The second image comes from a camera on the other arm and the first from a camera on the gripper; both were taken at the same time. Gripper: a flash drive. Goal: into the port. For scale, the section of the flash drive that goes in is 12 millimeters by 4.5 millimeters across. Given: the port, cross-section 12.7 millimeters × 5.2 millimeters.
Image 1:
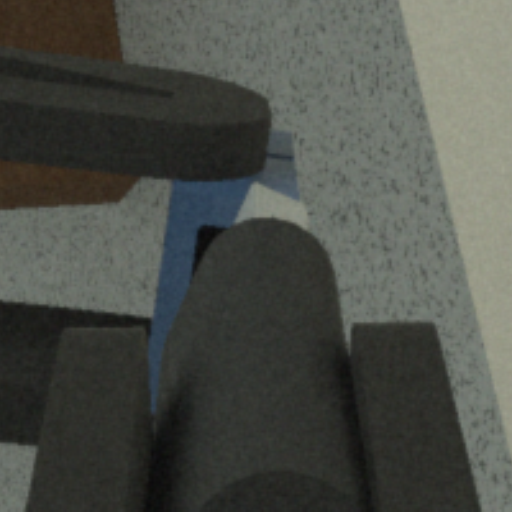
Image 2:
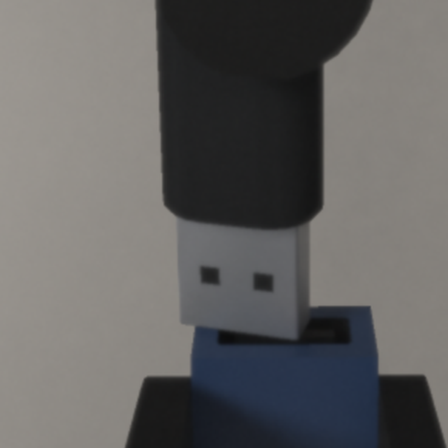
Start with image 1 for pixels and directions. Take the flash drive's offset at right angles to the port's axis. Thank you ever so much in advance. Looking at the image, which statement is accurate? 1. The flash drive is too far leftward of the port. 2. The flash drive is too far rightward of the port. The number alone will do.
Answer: 2

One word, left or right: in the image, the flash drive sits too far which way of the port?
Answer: right

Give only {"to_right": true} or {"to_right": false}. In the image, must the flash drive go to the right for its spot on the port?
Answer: {"to_right": false}

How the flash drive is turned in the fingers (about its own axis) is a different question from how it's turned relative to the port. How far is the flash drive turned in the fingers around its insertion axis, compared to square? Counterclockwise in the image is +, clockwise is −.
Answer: -25.6°

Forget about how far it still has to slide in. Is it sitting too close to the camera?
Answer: Yes

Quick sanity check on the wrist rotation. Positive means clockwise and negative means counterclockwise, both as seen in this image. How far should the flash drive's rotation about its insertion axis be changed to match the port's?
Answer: -16.4°

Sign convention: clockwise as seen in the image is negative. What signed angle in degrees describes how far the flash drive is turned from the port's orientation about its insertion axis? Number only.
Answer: -16.4

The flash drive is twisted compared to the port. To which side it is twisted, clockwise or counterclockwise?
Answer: Clockwise
